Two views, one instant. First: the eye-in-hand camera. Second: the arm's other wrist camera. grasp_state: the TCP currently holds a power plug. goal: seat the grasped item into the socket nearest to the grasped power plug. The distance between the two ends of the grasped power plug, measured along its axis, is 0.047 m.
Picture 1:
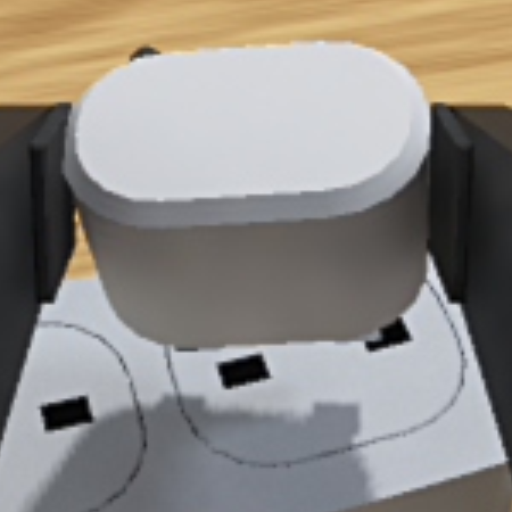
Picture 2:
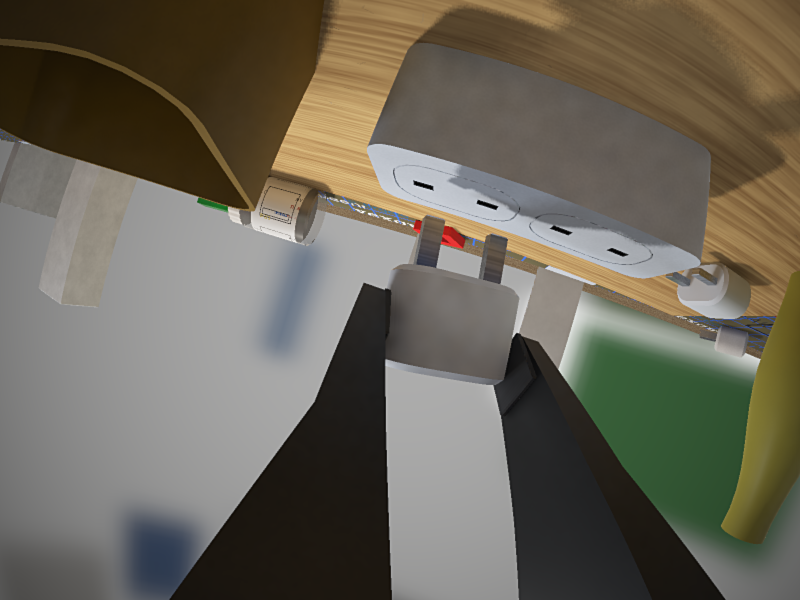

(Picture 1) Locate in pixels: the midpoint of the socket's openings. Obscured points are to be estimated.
(315, 352)

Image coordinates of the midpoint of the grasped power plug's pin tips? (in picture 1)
(277, 335)

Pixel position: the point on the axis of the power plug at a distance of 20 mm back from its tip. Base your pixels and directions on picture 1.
(264, 254)

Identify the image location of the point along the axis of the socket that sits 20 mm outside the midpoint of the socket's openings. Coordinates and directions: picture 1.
(320, 269)

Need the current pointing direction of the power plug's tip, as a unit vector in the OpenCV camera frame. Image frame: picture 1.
[0.10, 0.65, 0.75]

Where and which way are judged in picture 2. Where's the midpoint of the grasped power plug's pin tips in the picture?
(466, 227)

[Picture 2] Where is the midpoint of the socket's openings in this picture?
(455, 194)

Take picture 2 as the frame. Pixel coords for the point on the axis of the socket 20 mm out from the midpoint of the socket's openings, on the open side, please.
(437, 251)

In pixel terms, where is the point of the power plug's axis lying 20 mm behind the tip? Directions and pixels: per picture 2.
(455, 288)

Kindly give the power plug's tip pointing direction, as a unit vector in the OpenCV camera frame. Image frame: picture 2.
[0.20, -0.98, 0.07]

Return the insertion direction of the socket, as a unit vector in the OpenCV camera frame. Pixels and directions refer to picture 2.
[0.31, -0.95, 0.03]

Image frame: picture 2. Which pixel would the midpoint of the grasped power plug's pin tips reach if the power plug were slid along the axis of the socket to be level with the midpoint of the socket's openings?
(475, 199)

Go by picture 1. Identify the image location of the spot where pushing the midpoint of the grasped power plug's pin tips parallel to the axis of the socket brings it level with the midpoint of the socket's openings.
(276, 374)

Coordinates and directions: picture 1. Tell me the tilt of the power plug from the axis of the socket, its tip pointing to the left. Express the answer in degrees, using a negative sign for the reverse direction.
-6

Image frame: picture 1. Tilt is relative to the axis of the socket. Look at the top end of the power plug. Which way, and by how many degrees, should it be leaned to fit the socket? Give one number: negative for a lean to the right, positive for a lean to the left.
-6°

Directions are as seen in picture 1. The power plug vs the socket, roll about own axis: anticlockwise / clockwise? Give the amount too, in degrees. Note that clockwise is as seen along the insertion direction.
17° clockwise

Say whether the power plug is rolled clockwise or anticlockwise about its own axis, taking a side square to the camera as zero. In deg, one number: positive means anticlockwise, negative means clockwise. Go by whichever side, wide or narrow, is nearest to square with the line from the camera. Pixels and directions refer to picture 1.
-7

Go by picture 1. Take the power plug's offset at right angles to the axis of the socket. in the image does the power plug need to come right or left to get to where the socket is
right

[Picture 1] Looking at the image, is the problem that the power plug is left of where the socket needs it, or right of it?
It's left of it.

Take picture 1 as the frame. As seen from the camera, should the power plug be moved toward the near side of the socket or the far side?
far

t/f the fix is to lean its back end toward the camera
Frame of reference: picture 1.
false

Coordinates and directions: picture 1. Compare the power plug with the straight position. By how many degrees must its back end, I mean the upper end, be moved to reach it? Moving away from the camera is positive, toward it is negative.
+4°

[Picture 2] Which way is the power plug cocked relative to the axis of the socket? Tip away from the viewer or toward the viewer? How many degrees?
2° away
